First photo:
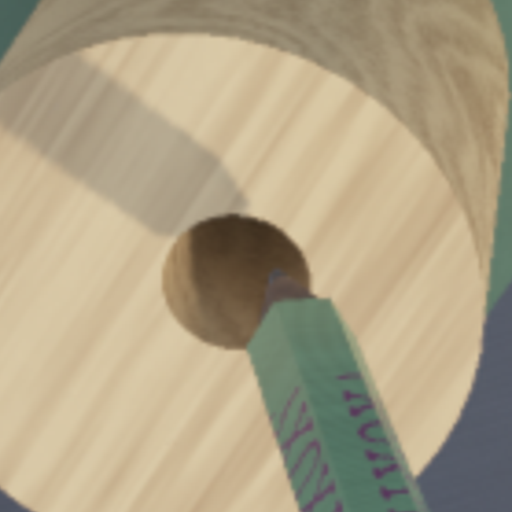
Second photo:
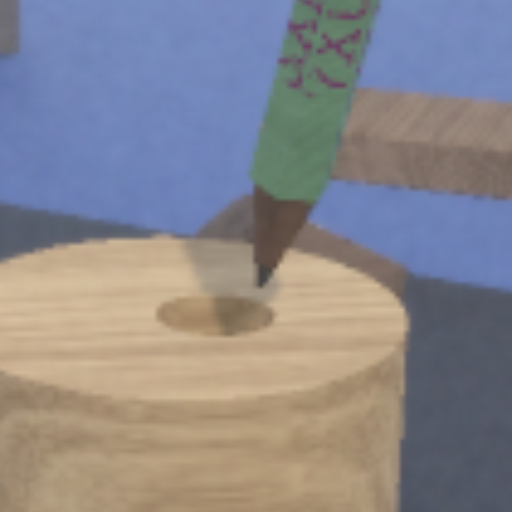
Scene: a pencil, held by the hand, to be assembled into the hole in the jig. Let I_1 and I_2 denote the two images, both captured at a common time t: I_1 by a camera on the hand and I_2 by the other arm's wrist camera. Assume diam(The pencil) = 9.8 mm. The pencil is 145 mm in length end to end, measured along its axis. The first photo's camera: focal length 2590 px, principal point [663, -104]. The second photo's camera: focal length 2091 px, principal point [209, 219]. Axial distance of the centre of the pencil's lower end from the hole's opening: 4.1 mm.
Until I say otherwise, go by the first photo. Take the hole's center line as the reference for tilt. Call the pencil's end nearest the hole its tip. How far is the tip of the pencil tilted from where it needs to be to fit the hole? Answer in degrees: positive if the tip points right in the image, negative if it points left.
-16°

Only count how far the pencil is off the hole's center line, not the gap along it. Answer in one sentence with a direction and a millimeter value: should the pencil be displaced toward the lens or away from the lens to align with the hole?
It should be displaced 4.0 mm away from the lens.
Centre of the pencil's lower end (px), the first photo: [276, 274]
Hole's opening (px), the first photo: [236, 282]
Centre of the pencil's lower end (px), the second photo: [259, 286]
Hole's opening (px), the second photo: [215, 314]
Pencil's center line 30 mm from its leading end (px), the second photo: [321, 61]
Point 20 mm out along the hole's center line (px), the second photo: [219, 153]
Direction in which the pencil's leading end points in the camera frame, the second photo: [-0.22, 0.85, 0.48]
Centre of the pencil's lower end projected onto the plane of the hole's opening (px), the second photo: [258, 318]
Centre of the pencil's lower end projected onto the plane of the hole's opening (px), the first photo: [281, 255]
